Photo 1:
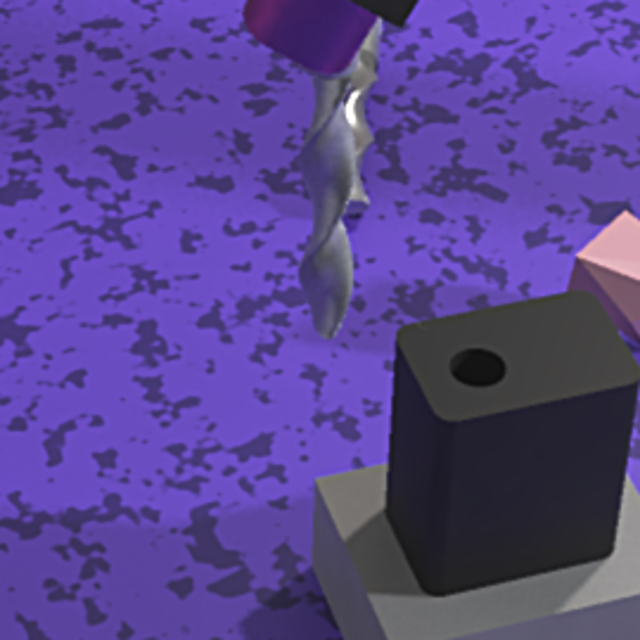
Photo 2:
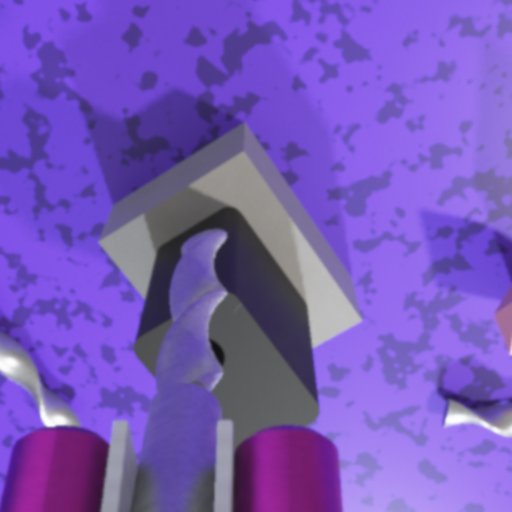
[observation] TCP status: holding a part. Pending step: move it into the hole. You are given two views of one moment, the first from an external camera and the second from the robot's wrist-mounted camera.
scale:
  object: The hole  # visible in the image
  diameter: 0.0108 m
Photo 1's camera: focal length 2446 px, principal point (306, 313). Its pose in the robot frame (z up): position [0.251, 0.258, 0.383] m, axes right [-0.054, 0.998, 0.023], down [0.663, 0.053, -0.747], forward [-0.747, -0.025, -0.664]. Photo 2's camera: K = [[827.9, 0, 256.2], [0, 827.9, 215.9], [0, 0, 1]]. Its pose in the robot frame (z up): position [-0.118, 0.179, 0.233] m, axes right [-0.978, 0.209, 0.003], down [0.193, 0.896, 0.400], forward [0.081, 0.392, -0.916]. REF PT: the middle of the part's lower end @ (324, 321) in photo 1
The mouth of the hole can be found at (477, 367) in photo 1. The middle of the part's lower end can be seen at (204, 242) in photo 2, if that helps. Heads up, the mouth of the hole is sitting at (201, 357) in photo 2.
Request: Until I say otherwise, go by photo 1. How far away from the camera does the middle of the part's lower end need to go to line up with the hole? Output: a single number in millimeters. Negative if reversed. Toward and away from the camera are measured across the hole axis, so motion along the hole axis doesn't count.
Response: -7.2

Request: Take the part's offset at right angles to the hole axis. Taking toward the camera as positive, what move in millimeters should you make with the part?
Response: 7.2 mm

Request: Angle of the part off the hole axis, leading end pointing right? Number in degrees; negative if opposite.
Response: 1.0

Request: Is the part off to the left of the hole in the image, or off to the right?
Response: It's off to the left.

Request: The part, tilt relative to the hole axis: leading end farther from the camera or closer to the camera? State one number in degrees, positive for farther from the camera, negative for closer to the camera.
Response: -0.8
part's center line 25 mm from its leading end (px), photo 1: (326, 217)
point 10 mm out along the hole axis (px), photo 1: (481, 327)
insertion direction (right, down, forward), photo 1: [-0.02, 0.75, 0.66]
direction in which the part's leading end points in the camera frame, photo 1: [-0.01, 0.76, 0.65]
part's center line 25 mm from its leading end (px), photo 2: (197, 299)
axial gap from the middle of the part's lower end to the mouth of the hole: 2.6 mm
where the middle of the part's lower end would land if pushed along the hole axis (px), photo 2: (204, 237)
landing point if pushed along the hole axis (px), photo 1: (324, 331)

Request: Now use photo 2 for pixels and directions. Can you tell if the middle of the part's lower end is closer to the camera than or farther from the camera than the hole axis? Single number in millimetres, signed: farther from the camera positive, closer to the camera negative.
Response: -29.9

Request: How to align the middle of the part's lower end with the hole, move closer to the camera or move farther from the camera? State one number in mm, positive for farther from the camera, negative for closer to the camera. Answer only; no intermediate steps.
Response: 29.9
